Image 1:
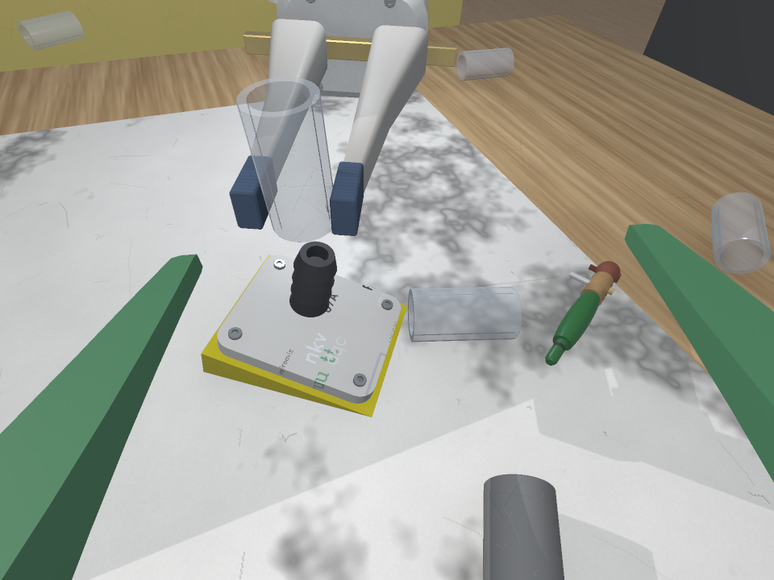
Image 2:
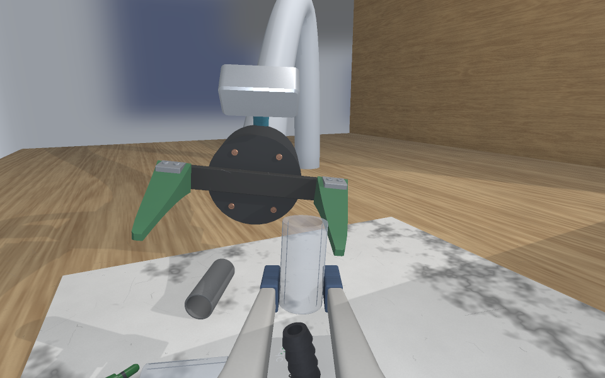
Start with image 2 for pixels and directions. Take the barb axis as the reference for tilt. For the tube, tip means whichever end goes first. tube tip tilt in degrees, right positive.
-14.6
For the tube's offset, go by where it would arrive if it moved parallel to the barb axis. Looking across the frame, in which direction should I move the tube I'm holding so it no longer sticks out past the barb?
To the left.
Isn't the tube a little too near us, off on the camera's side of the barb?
Yes
